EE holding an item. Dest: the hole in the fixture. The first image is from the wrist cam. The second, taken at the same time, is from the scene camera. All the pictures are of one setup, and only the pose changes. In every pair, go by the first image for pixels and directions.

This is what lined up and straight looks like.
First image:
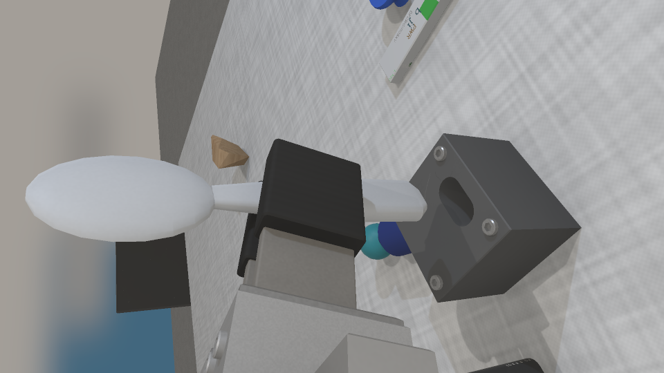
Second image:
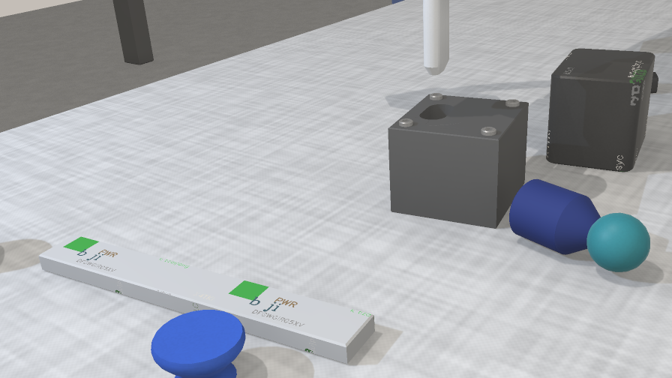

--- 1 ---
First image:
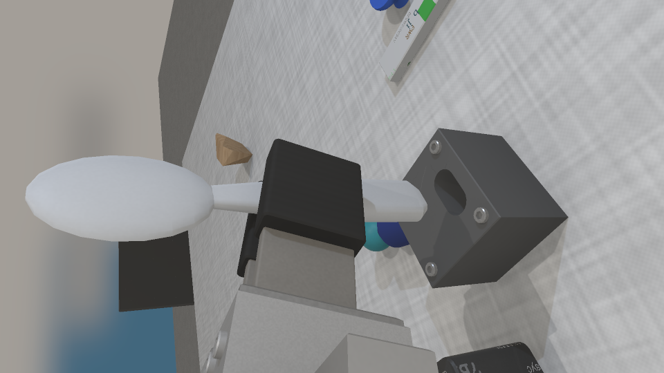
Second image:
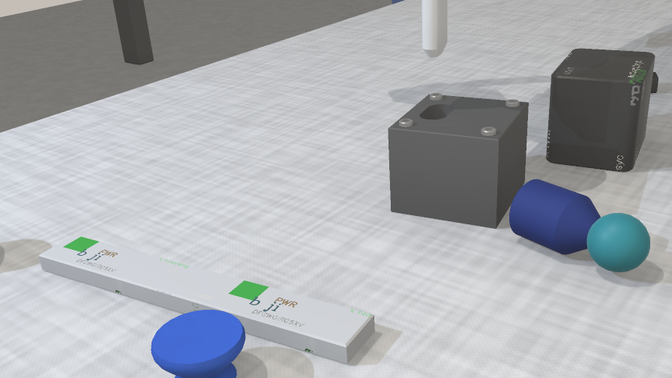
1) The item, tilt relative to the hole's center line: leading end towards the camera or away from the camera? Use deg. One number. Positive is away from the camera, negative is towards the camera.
0

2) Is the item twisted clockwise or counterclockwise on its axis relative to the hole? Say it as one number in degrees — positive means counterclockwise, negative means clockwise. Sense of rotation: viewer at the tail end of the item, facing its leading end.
0

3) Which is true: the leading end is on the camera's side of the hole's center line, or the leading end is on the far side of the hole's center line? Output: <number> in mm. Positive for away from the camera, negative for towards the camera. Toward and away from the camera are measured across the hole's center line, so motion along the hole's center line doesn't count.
-8.5

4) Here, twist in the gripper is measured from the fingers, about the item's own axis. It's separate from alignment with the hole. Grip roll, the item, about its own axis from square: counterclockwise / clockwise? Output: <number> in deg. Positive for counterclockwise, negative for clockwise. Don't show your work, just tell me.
0

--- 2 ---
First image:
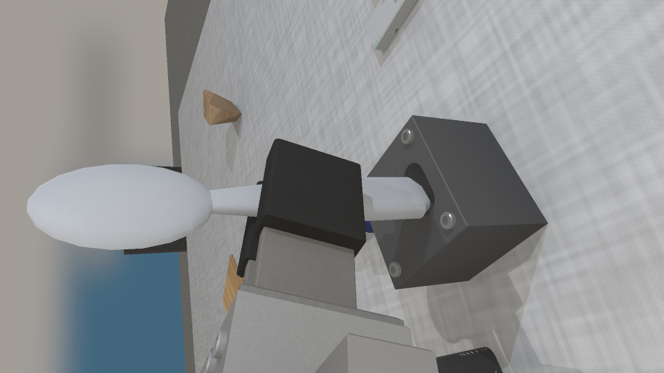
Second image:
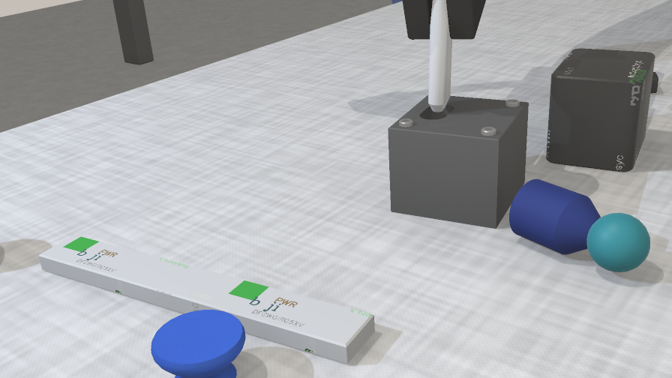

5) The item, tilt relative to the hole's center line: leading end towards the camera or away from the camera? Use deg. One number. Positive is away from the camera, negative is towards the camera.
-2

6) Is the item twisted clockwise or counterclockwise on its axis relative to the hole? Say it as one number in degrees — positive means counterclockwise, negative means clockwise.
7

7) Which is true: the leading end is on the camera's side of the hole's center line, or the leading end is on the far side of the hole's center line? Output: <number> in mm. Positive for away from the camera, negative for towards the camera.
-2.6

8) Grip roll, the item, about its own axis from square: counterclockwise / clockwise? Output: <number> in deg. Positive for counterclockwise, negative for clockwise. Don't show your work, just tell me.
0

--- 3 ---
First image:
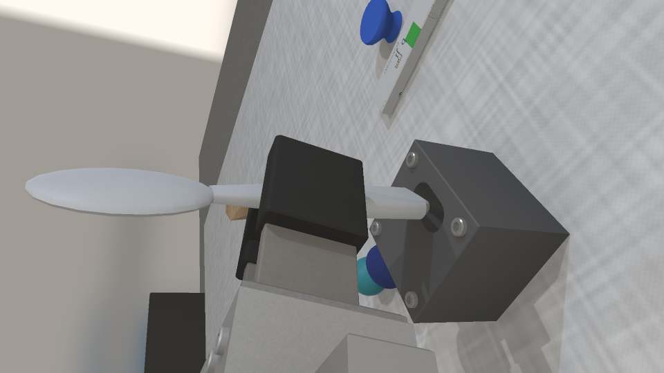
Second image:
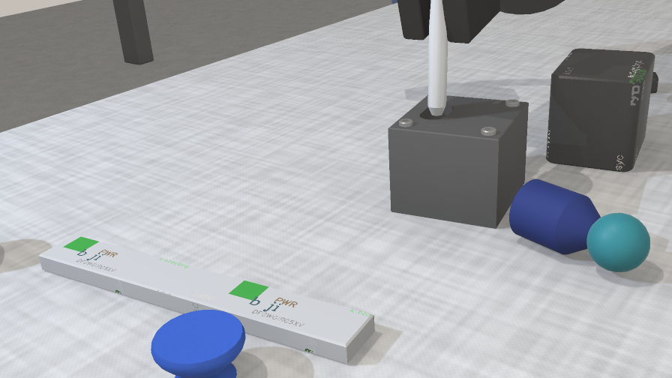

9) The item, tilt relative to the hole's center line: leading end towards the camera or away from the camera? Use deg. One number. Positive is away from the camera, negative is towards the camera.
4

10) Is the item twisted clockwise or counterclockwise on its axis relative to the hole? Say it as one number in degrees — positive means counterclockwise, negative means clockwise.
17

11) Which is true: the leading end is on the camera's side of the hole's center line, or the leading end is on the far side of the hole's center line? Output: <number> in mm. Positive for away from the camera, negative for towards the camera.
3.0

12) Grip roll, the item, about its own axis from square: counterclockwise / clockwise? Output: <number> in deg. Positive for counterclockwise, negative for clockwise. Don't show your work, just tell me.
25

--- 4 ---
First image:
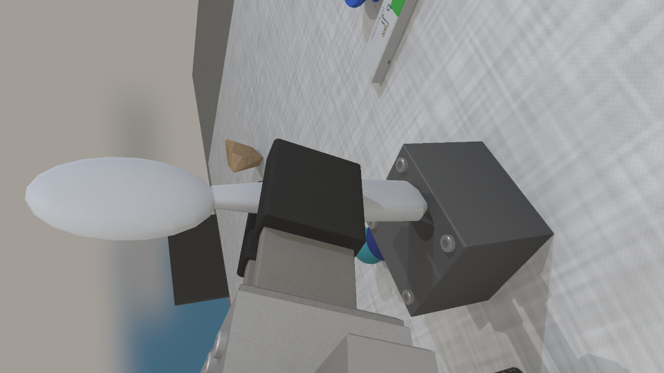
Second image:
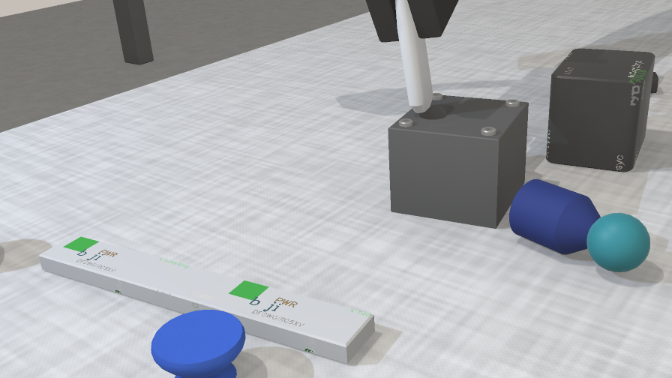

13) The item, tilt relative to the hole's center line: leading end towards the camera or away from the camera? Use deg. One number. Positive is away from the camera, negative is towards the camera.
6

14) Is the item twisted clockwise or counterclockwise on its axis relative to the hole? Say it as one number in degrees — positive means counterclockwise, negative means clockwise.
2

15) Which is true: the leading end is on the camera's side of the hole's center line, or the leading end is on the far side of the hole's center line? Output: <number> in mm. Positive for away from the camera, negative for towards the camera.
-3.3

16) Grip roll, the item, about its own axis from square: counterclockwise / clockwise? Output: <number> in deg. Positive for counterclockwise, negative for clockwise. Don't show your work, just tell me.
2

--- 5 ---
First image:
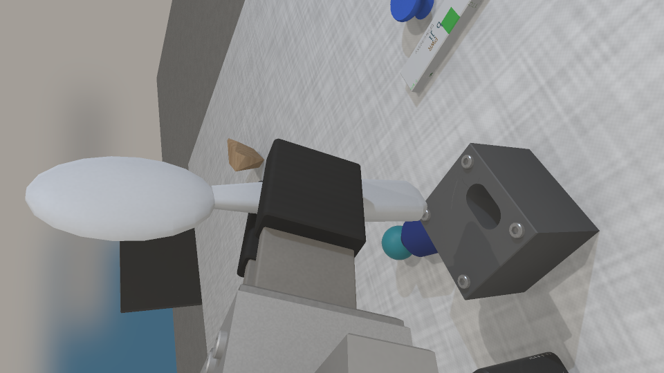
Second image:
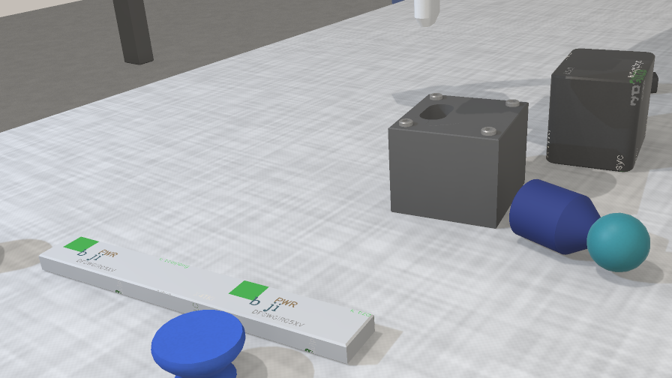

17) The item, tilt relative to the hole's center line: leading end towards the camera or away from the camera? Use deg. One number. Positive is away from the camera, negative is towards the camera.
0

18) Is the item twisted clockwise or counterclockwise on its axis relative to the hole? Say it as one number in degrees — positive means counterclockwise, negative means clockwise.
1

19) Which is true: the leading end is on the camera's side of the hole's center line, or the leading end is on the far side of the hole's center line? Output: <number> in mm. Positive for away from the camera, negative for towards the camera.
-4.3

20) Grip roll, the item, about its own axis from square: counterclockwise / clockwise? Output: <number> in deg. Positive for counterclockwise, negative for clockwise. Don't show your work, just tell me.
1
